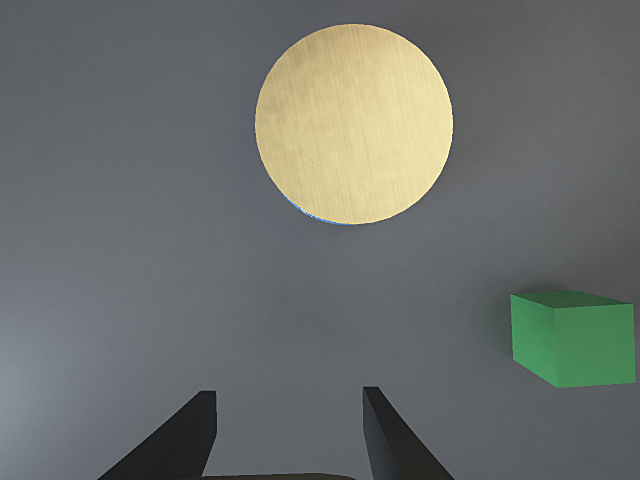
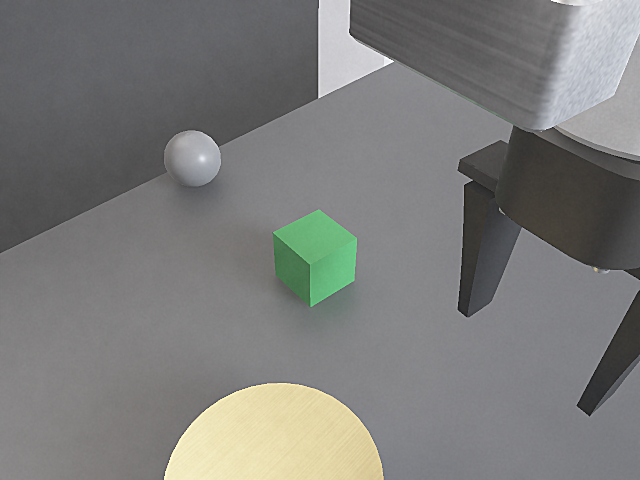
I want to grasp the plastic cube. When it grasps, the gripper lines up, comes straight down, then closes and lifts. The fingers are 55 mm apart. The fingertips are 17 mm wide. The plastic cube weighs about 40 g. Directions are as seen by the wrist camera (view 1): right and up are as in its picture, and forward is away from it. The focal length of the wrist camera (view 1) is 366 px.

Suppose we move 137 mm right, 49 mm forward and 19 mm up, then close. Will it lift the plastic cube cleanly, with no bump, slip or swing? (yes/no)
yes

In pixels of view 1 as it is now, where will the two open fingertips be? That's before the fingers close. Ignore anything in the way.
(513, 329) and (619, 327)
